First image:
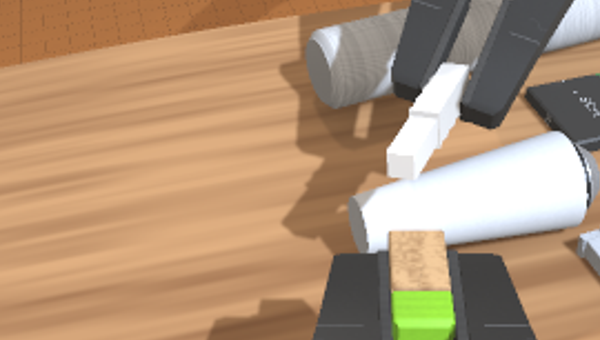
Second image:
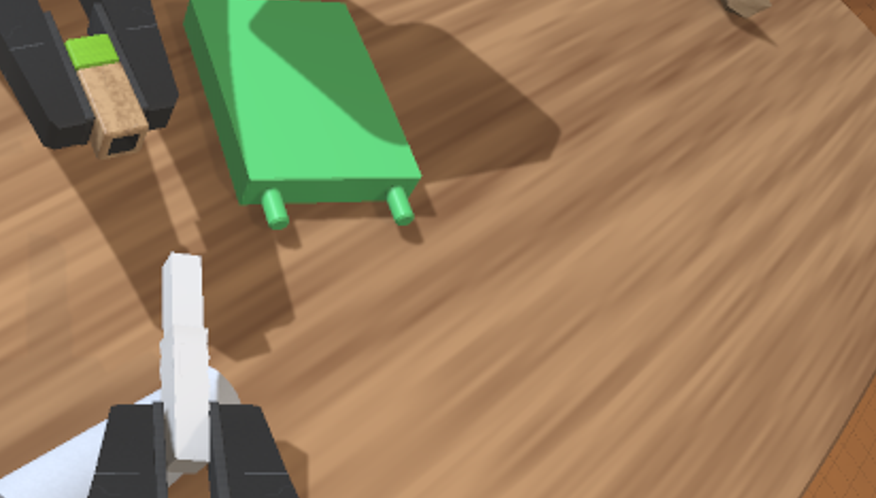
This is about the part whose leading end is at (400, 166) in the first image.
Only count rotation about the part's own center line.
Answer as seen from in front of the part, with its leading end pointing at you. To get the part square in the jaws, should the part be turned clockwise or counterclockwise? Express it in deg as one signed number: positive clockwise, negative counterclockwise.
14.6
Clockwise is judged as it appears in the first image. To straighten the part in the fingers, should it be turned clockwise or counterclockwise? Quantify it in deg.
14.6° clockwise
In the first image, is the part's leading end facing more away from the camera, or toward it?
Toward
